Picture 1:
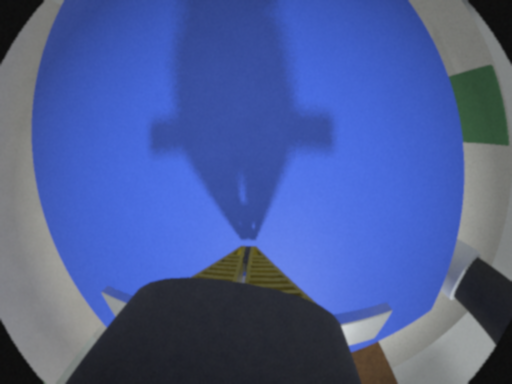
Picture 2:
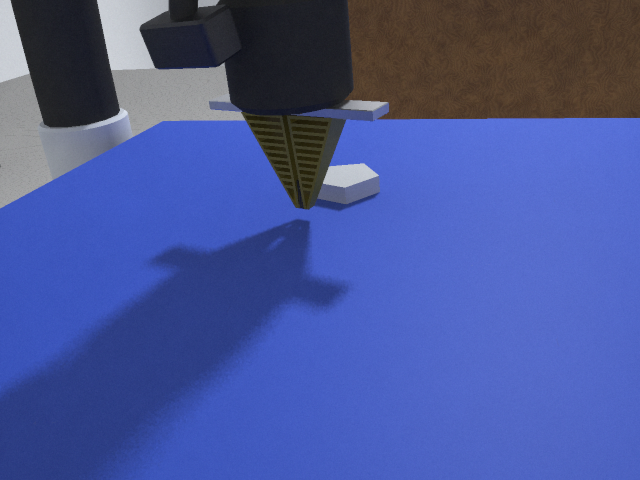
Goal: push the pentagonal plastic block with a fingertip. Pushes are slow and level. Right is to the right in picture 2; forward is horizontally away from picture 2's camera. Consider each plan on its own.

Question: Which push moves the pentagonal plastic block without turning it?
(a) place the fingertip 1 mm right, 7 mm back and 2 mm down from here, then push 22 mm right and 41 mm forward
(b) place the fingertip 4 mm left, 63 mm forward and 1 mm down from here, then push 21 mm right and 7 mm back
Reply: (a)

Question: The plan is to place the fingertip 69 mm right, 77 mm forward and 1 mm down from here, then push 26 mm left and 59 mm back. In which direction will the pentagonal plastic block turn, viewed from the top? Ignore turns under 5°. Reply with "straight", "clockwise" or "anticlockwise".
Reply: clockwise

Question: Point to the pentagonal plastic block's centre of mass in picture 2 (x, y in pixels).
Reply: (344, 182)
